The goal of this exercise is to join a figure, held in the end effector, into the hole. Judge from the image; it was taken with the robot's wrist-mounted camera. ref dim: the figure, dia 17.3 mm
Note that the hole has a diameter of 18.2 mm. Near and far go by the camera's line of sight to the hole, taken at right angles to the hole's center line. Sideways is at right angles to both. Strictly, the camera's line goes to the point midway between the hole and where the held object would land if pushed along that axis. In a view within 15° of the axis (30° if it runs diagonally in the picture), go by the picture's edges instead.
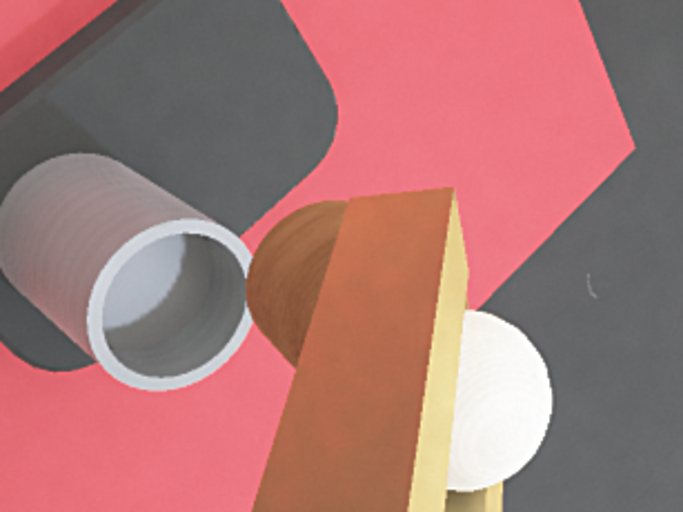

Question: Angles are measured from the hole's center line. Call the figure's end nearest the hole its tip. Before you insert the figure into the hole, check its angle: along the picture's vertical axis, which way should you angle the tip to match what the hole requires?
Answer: Down
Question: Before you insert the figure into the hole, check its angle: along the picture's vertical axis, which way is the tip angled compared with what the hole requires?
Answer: Up
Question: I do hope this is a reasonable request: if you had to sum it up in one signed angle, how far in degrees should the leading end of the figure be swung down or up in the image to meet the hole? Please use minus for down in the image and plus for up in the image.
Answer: -6°
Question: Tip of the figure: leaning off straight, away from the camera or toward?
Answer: Away
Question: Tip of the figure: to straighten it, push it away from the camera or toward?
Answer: Toward
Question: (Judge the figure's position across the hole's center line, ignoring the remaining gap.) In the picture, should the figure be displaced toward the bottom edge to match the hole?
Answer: Yes
